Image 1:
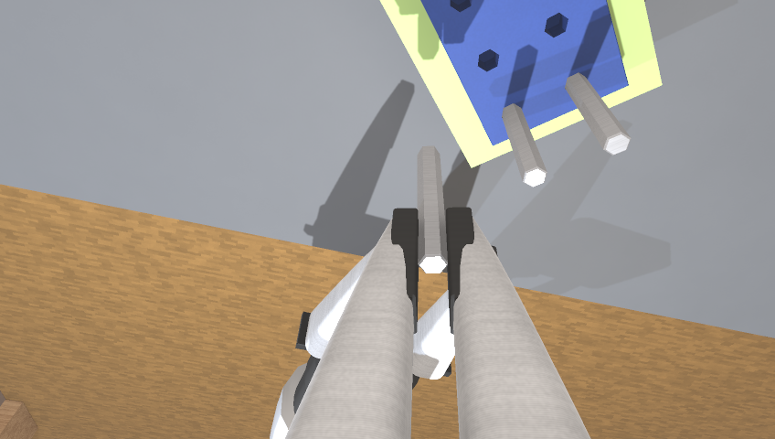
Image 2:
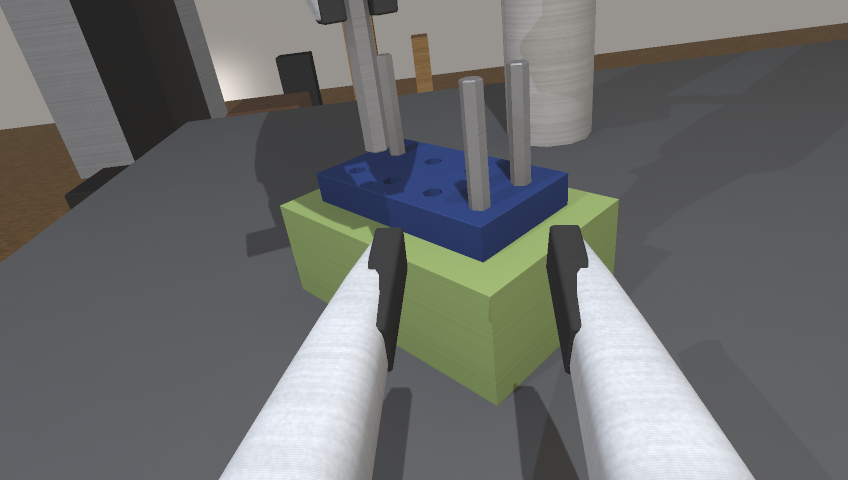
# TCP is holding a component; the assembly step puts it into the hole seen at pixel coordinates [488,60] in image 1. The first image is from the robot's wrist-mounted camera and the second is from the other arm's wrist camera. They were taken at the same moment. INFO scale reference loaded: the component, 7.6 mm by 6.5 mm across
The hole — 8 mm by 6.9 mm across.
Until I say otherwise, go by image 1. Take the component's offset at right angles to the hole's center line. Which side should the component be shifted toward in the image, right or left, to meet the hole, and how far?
Right, 24.9 mm
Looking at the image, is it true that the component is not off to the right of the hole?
Yes
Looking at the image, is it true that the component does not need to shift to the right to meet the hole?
No
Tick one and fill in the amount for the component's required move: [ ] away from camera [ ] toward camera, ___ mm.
Toward camera, 15.9 mm
